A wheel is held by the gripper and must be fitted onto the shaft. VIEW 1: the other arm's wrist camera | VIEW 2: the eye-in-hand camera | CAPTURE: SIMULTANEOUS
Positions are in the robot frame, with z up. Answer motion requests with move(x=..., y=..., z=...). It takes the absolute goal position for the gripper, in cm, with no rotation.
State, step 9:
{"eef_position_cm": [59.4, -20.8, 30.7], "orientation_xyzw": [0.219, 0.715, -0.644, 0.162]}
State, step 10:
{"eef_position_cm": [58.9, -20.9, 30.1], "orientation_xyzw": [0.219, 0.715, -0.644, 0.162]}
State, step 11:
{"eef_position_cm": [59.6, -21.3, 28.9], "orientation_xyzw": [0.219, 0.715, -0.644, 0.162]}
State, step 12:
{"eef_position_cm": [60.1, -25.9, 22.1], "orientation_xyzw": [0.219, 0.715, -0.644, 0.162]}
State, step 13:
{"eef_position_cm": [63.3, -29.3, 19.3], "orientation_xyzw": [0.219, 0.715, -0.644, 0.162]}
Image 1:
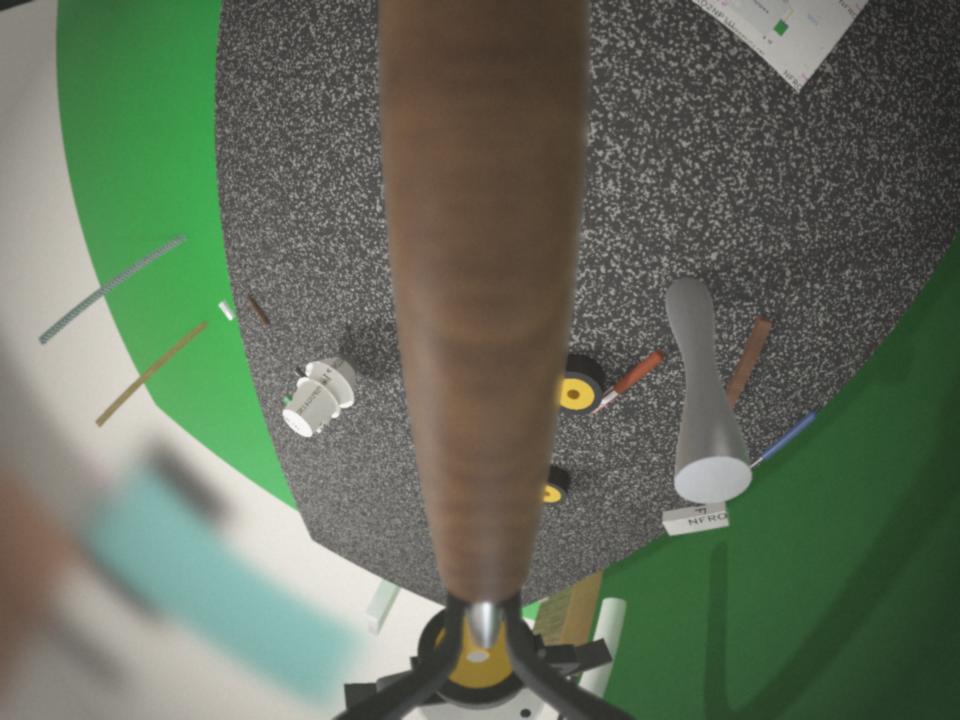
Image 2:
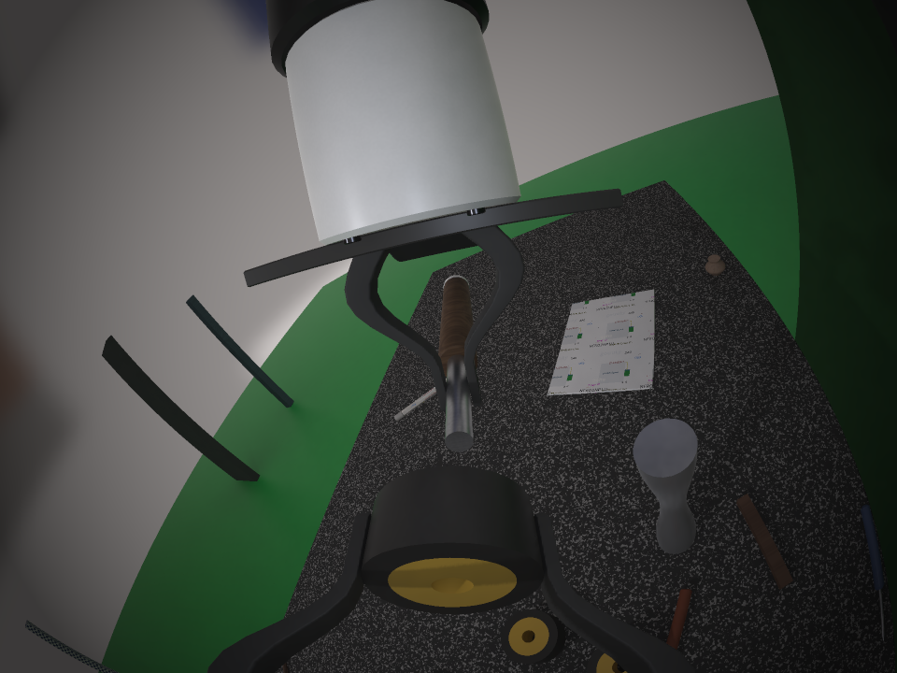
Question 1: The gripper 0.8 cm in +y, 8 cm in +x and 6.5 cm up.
move(x=71.3, y=-28.5, z=25.8)
